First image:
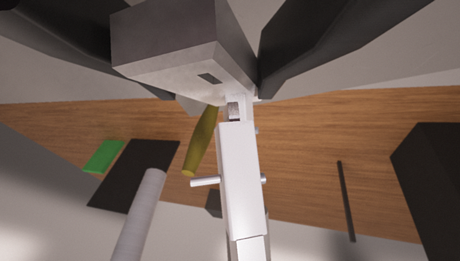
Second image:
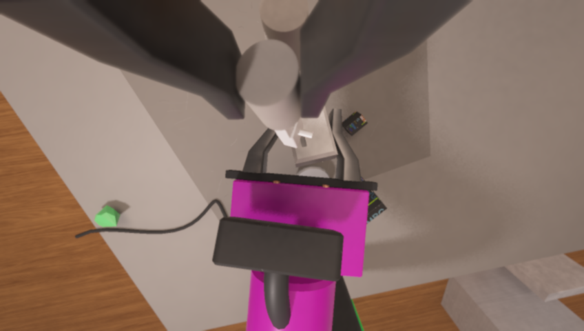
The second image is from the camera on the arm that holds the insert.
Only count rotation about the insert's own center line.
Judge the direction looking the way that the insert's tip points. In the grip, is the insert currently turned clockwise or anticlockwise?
Clockwise
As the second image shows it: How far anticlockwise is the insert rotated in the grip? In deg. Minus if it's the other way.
-16.8
